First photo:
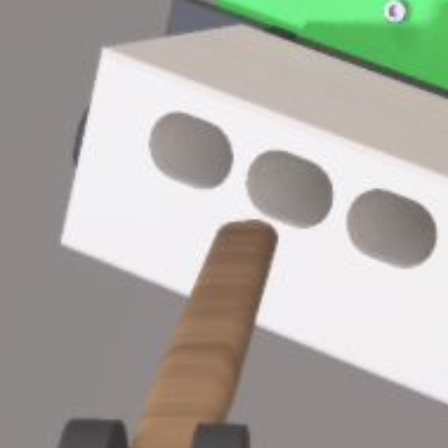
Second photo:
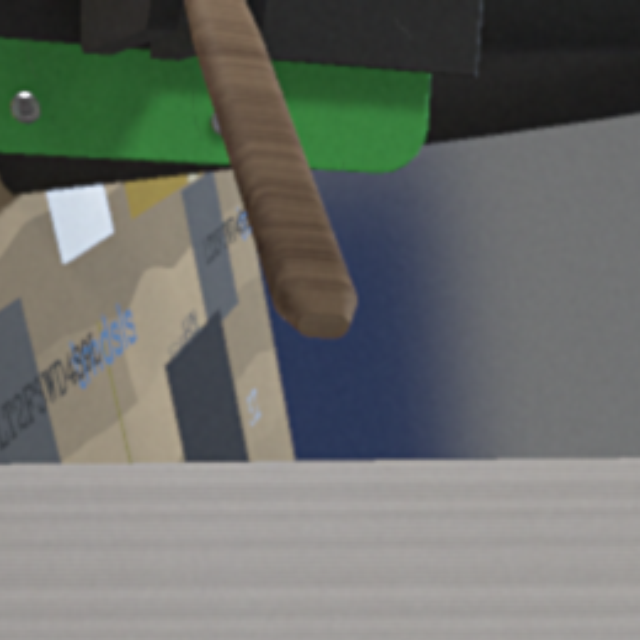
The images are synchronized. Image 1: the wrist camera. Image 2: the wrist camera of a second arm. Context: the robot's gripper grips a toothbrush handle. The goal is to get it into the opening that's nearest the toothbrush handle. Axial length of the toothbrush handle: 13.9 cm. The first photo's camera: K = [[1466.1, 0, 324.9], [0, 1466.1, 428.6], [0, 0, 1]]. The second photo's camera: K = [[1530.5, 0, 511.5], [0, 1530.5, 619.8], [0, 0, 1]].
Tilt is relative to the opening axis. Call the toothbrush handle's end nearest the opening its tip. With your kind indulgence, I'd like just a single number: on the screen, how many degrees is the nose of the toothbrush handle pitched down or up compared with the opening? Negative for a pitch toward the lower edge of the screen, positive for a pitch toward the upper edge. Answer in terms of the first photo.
+11°
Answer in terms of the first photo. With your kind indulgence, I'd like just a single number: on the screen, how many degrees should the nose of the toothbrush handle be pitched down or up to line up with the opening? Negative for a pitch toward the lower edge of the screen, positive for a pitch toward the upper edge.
-11°
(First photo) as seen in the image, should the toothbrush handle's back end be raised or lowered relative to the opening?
it should be raised.
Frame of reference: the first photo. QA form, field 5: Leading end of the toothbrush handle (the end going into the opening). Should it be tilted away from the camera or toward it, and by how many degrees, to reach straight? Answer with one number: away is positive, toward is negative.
-14°
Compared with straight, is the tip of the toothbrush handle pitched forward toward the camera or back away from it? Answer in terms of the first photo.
The tip is pitched back away from the camera.
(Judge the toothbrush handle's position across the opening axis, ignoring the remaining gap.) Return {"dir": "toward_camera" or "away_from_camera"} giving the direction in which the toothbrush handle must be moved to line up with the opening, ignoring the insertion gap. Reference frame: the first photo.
{"dir": "away_from_camera"}
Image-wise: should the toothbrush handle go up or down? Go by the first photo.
Up
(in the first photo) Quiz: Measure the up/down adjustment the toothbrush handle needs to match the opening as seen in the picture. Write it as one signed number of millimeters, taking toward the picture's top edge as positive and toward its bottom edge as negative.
+3 mm
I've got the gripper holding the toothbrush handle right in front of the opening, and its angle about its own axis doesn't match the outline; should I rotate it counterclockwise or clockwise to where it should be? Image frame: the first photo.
Rotate it 18° clockwise.
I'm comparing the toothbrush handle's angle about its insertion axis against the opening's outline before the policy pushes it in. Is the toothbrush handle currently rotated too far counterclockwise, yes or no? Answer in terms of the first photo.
Yes.
